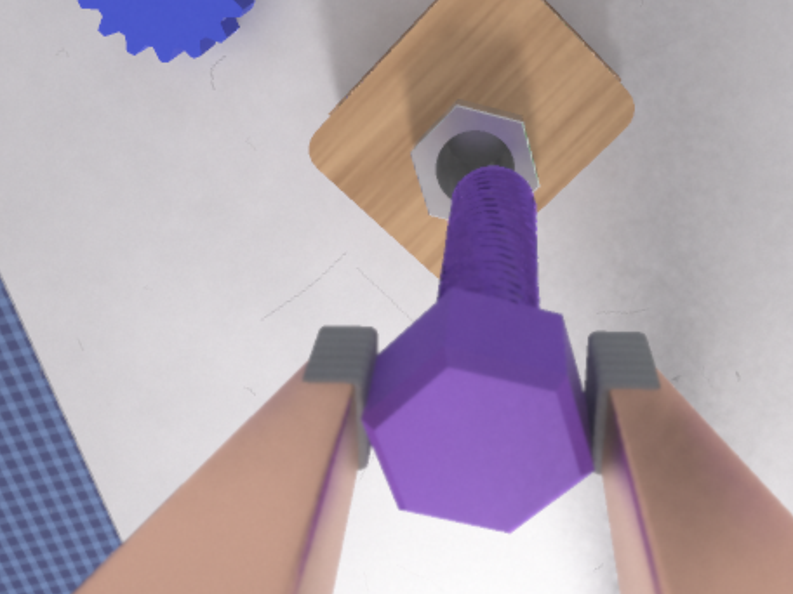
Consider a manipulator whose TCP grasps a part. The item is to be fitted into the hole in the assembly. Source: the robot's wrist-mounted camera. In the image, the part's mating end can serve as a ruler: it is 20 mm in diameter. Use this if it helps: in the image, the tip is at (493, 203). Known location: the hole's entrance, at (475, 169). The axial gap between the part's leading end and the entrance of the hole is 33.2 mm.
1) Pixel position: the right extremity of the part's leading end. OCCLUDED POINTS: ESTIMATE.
(532, 203)
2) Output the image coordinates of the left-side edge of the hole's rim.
(435, 169)
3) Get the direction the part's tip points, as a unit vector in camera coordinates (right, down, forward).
[0.02, -0.46, 0.89]
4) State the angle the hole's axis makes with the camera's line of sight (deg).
13°
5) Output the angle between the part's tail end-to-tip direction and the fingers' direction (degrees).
3°
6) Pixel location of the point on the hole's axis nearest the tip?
(472, 202)
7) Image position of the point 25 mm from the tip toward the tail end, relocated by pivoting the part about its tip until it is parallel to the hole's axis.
(494, 235)
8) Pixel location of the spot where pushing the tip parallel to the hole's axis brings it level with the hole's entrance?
(493, 170)
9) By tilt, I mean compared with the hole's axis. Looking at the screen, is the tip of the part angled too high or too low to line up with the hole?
Too high
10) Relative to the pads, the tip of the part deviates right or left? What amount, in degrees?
Right, 1°
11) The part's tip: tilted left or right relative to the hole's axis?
Right
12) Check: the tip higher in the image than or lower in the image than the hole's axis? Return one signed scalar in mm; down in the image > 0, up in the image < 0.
0.2
